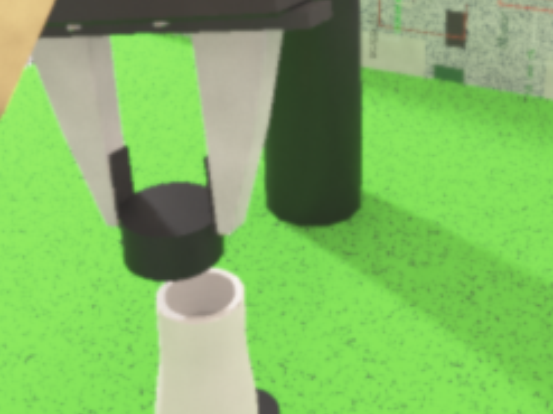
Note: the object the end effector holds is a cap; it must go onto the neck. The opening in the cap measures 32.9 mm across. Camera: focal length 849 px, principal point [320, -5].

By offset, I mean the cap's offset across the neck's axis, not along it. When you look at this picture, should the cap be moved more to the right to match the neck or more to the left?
right
